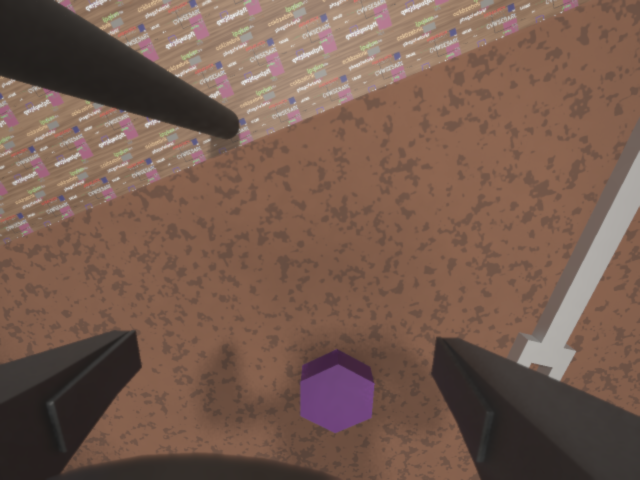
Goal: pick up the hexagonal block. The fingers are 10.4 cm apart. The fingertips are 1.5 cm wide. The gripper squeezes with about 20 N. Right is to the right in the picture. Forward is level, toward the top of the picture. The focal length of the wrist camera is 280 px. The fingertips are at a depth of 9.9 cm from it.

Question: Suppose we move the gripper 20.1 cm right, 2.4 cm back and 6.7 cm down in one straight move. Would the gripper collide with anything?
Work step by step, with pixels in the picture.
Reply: Path of the gripper's tip: (286, 351) to (634, 316)
Height above the table: 8.3 cm to 1.6 cm
Nothing is in the way.
Answer: No.

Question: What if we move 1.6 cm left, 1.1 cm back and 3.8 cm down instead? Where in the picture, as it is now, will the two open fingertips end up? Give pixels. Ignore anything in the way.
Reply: (160, 319) and (369, 323)

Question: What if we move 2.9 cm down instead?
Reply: (180, 308) and (408, 313)

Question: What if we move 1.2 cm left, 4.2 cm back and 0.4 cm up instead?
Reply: (118, 450) and (393, 457)

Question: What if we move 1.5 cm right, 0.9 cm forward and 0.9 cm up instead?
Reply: (163, 342) and (495, 349)

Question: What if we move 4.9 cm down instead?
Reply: (199, 289) and (397, 294)

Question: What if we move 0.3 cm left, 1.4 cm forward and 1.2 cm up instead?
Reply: (98, 332) and (443, 339)

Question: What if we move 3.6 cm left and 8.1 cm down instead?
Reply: (163, 268) and (326, 271)

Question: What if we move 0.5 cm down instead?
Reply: (147, 340) and (428, 347)
